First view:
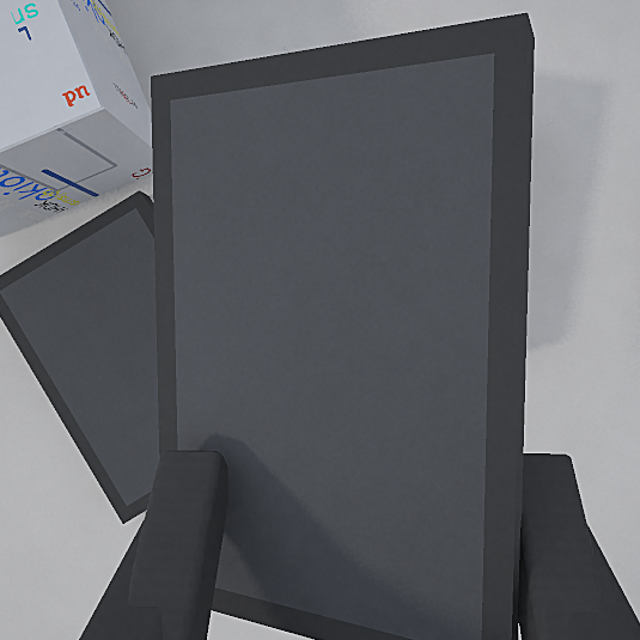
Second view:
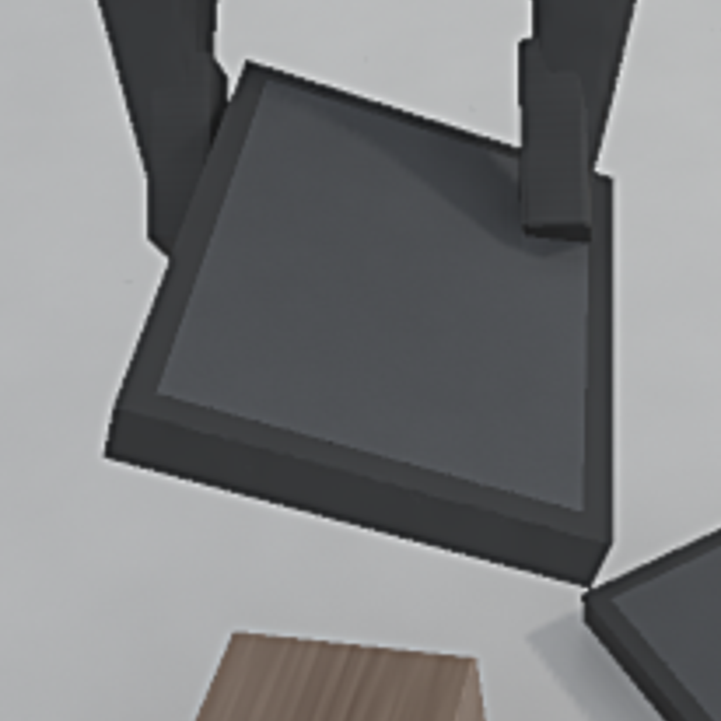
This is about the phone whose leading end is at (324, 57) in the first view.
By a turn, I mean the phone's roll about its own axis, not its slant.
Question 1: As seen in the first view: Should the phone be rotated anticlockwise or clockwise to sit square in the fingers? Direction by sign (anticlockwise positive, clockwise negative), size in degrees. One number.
-22
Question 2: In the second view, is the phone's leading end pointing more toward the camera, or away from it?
toward
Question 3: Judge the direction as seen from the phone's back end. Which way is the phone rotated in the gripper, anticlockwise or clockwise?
anticlockwise
